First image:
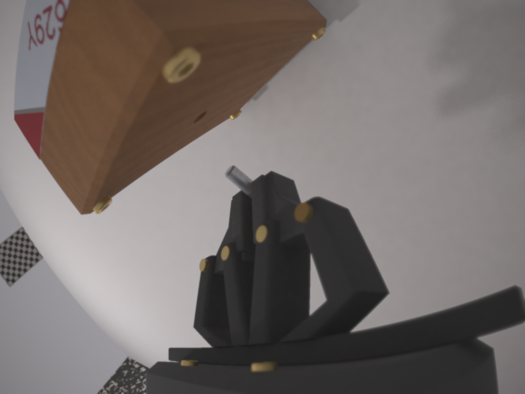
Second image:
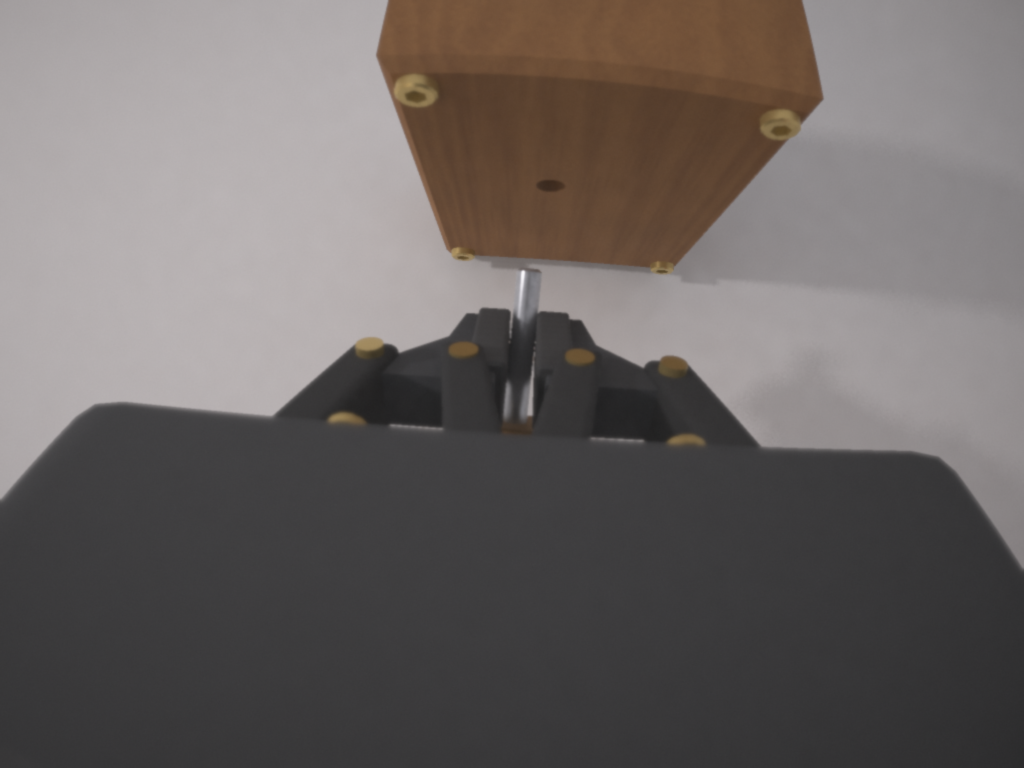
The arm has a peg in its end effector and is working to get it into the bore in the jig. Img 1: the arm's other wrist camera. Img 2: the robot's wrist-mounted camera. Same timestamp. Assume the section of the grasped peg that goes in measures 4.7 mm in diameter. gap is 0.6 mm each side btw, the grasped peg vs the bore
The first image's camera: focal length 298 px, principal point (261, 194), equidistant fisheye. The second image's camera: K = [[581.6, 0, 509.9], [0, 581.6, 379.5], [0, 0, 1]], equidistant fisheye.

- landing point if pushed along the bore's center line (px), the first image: (190, 126)
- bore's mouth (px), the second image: (550, 186)
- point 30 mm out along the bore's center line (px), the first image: (262, 187)
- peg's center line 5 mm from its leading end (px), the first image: (240, 179)
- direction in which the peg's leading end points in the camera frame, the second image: [0.10, -0.98, -0.16]
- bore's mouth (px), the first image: (200, 117)

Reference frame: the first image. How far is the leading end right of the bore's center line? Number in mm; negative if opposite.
-4.3

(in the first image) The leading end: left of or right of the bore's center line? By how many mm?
4.3 mm left

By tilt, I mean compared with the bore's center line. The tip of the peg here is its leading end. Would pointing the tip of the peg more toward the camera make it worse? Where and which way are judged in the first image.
Yes

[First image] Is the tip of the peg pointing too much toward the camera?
Yes
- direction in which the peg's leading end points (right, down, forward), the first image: [-0.72, -0.60, -0.35]
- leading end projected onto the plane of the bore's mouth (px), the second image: (535, 178)
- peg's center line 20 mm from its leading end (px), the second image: (519, 374)
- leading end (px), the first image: (228, 169)

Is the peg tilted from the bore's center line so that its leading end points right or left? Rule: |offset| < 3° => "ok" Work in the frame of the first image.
left

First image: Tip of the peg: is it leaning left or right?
Left.
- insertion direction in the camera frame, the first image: [-0.65, -0.74, -0.14]
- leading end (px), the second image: (529, 268)

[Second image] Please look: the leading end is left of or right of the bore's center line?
left

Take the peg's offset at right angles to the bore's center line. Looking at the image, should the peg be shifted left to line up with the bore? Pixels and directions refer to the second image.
No

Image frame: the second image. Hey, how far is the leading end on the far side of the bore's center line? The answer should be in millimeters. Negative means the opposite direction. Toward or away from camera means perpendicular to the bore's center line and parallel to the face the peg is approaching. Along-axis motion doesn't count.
-3.0

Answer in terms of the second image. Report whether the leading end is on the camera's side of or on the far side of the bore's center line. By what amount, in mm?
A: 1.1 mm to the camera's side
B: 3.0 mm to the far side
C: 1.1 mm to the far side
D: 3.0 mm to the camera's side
D
